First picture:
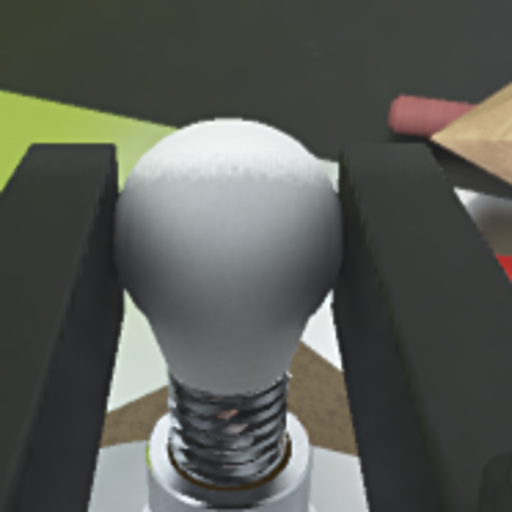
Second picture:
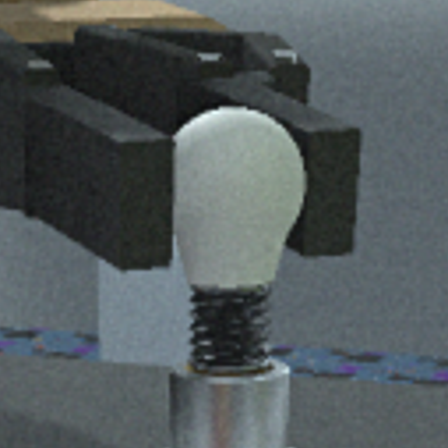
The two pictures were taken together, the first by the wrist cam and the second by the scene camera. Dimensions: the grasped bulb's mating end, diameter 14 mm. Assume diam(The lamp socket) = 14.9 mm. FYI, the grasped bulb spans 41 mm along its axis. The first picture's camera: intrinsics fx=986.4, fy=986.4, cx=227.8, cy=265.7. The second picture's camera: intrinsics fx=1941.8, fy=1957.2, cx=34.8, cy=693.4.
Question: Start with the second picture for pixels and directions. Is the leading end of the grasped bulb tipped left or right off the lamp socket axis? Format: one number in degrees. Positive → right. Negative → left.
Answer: +0.1
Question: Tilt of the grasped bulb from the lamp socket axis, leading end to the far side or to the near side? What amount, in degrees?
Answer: Far side, 0.1°
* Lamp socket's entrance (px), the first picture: (229, 445)
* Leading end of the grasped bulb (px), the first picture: (228, 447)
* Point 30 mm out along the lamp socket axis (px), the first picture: (229, 228)
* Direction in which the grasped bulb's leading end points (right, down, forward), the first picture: [0.00, 0.84, 0.54]
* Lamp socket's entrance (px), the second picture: (229, 367)
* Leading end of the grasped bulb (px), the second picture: (229, 365)
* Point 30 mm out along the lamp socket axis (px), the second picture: (231, 180)
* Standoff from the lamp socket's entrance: 0.000 m
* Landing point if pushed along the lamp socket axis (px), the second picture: (229, 366)
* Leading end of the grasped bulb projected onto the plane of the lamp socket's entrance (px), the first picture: (228, 448)
